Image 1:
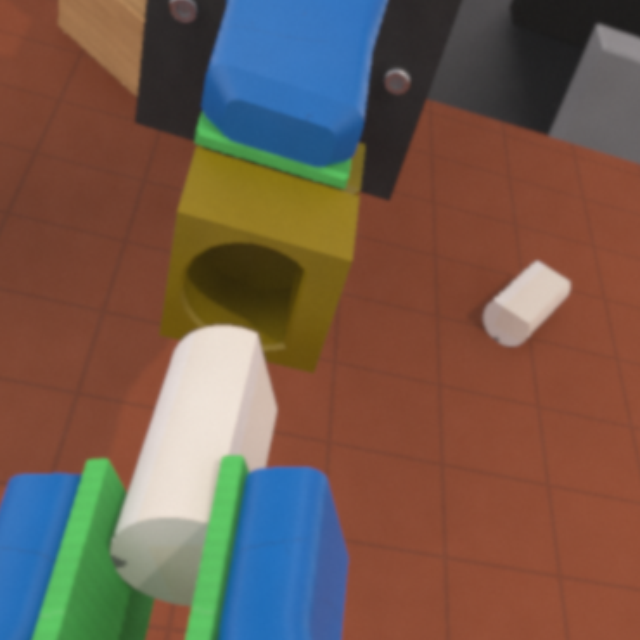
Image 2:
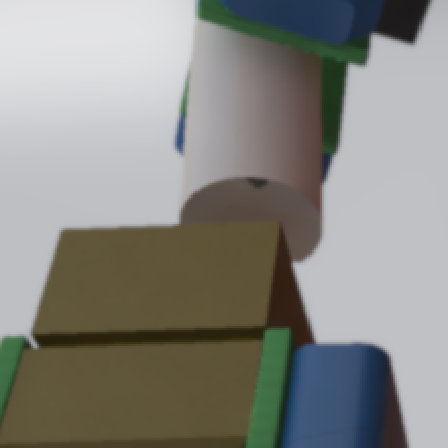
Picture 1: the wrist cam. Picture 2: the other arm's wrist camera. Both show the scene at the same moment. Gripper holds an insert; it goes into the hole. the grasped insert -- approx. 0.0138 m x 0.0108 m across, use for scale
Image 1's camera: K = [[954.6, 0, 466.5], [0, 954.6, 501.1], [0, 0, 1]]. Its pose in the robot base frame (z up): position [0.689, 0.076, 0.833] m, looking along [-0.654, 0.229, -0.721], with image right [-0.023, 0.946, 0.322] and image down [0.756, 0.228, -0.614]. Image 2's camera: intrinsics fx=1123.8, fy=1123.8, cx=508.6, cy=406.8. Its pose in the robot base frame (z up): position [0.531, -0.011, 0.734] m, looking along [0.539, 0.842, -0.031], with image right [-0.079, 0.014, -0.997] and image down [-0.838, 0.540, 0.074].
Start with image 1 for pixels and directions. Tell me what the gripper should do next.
Tilt the insert's back end 5.3° away from the camera, pivoting on its tip. Twist it 22.9° clockwise, as seen from its back end. Shift the insert 4 mm toward the camera. Then push it straight in.
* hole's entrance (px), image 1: [251, 299]
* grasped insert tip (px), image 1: [233, 374]
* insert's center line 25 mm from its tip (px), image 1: [190, 541]
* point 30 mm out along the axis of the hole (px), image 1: [210, 506]
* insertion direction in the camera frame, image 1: [0.00, -0.81, 0.59]
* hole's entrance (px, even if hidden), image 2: [199, 297]
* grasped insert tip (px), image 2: [251, 228]
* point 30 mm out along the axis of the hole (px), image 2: [240, 88]
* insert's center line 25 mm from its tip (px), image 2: [256, 59]
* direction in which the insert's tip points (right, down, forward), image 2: [0.10, 0.83, -0.55]
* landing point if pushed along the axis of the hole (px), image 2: [240, 294]
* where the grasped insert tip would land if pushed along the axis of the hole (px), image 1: [244, 322]
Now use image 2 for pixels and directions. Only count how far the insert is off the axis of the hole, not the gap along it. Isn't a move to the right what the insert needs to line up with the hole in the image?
No
